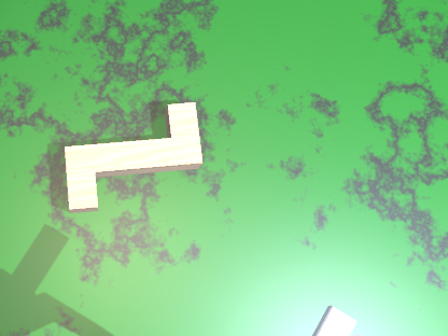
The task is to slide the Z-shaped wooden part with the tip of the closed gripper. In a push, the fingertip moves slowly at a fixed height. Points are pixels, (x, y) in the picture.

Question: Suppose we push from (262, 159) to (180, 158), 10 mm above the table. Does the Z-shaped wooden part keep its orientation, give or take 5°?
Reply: Yes.
